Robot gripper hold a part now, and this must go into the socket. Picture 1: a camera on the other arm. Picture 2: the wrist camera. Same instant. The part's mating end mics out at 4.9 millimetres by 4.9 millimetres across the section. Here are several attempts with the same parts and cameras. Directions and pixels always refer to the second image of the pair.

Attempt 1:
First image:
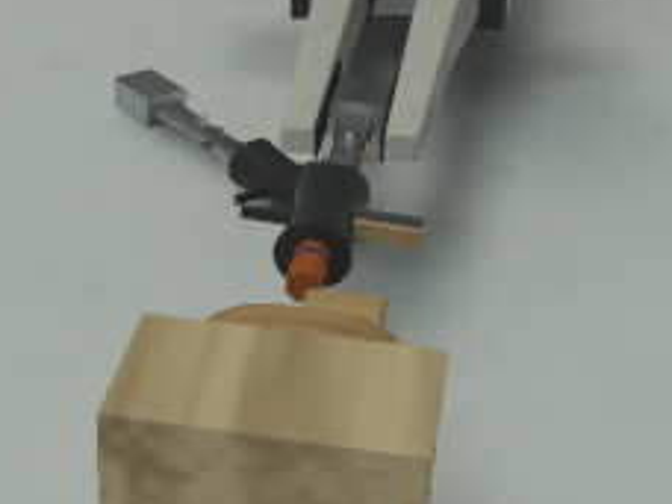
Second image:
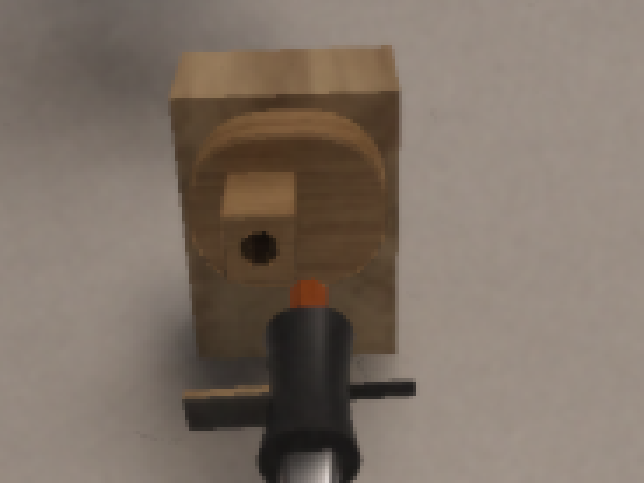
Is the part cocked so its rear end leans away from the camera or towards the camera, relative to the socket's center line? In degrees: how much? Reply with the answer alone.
3 degrees away
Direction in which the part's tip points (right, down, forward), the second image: [0.00, -0.65, 0.76]

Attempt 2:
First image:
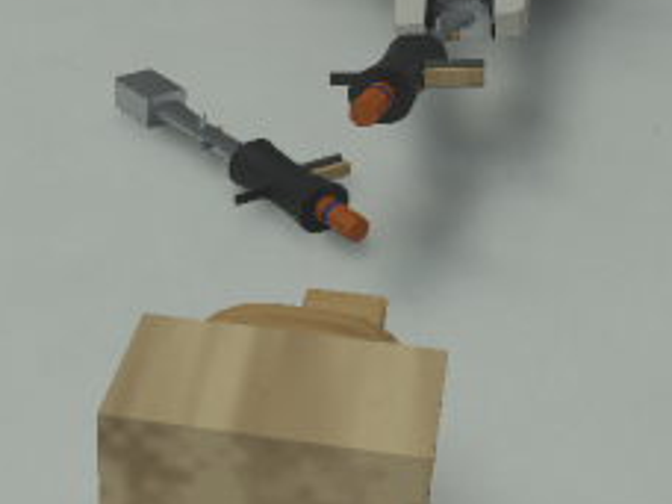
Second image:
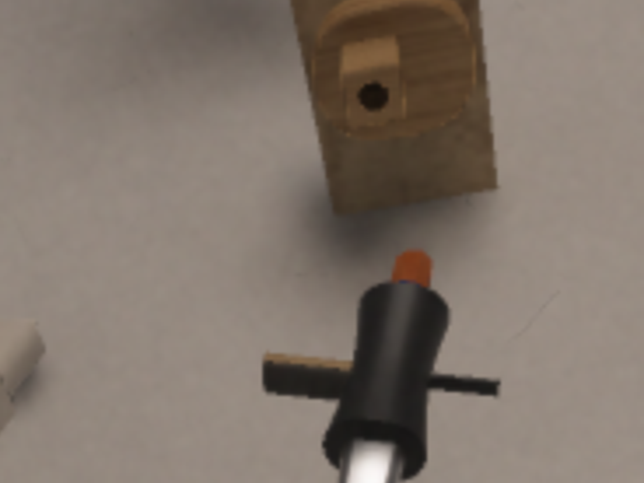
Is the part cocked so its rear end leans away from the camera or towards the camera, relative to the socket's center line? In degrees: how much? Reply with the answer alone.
6 degrees away
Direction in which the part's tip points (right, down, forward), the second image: [0.19, -0.71, 0.68]

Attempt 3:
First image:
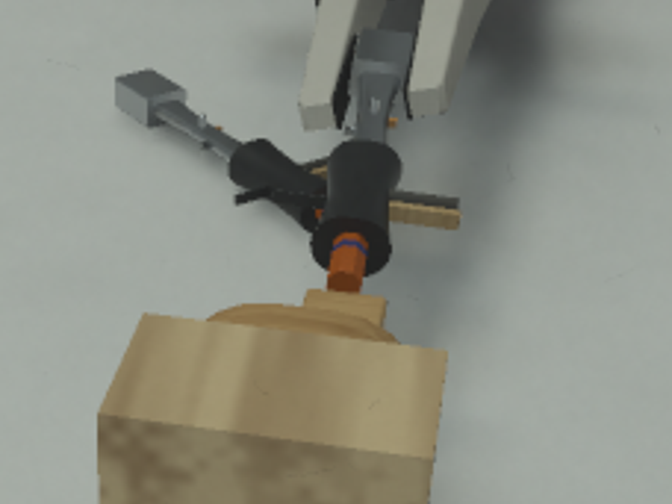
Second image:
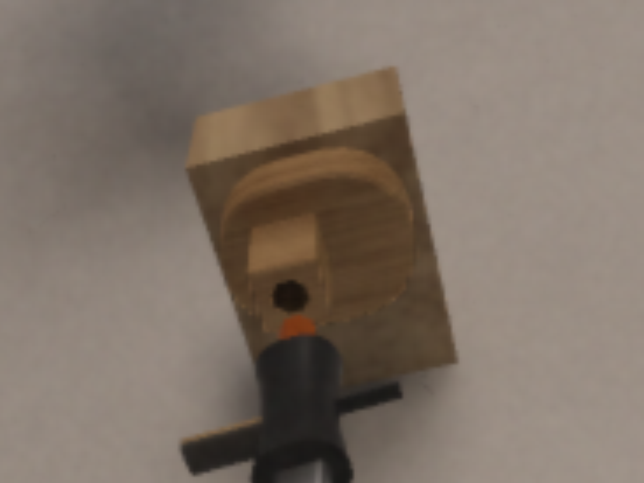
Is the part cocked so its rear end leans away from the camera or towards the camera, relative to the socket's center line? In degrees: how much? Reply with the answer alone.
3 degrees towards
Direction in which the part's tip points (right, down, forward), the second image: [-0.02, -0.56, 0.83]

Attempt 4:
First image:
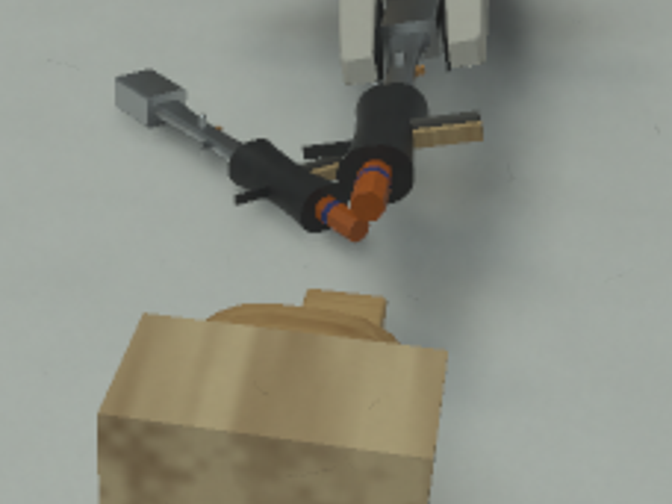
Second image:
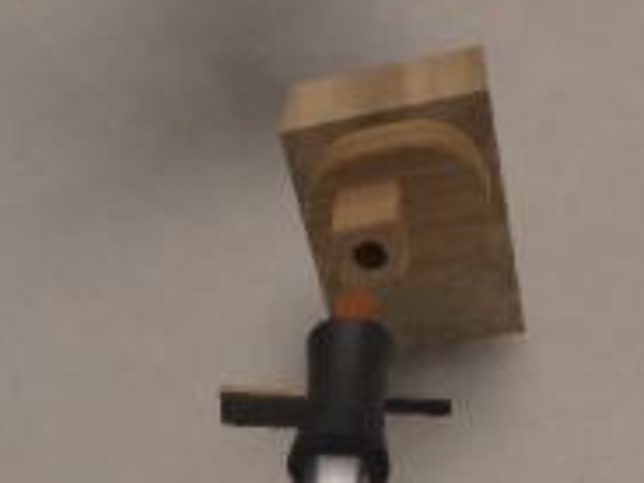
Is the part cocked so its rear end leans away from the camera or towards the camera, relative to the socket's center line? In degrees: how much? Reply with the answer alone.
0 degrees
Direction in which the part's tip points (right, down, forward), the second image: [0.08, -0.61, 0.78]
